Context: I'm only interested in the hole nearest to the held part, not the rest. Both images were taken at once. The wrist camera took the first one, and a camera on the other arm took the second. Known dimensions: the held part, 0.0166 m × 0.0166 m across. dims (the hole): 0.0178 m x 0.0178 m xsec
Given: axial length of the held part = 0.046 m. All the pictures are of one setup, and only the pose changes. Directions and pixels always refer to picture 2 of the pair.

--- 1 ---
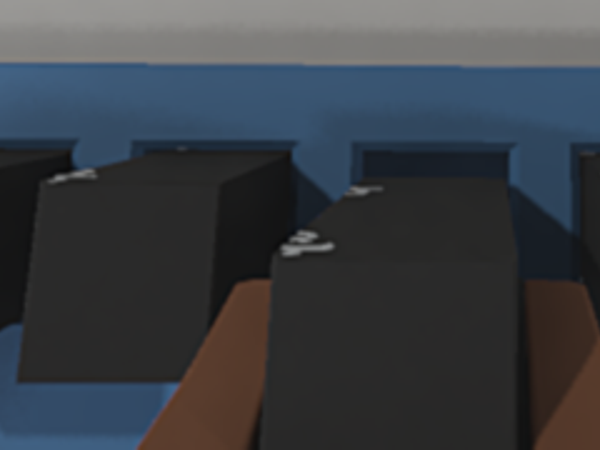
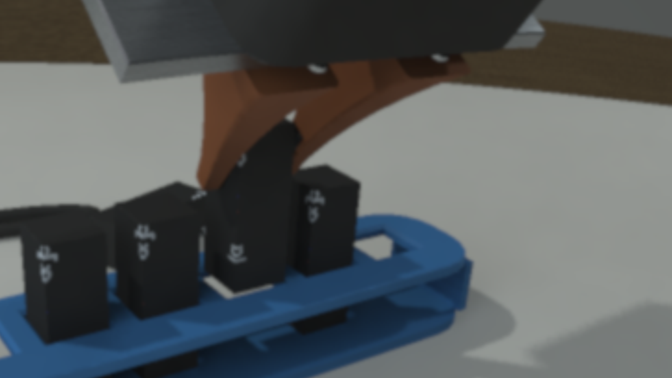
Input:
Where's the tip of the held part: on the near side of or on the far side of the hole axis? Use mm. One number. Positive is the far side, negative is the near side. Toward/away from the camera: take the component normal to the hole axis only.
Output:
-2
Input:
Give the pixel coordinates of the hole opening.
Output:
[239, 275]
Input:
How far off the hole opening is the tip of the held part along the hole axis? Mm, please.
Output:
1 mm

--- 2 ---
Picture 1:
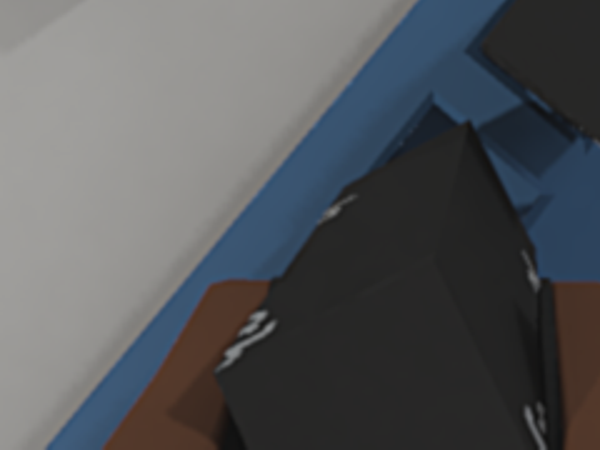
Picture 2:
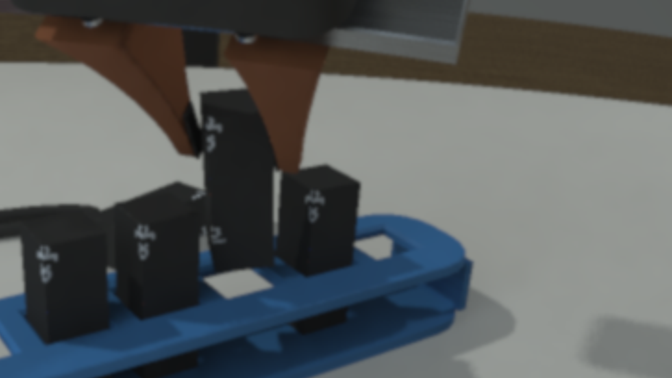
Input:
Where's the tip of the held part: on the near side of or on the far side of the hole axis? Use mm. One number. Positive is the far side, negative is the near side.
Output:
0
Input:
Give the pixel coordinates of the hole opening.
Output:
[239, 275]
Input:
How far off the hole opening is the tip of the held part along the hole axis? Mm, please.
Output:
7 mm

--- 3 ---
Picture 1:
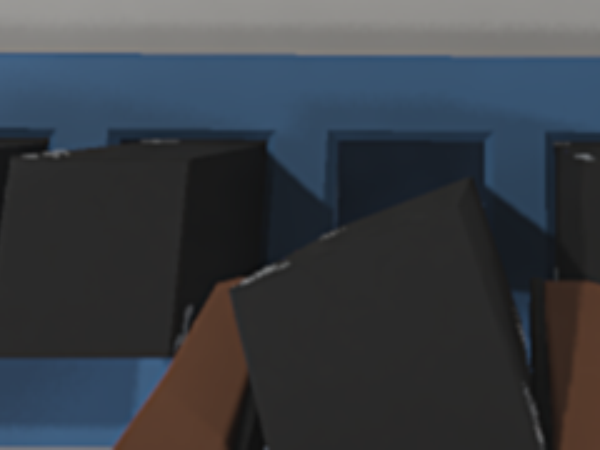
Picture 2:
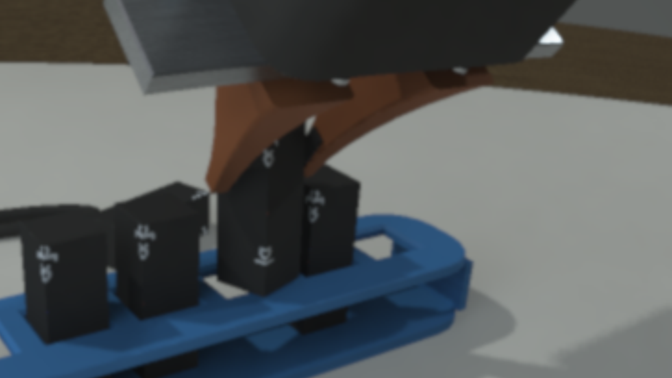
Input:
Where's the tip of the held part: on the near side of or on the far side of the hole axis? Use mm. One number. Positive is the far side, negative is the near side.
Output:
-3
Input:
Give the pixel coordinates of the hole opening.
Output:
[239, 275]
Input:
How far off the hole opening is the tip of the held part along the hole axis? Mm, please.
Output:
1 mm
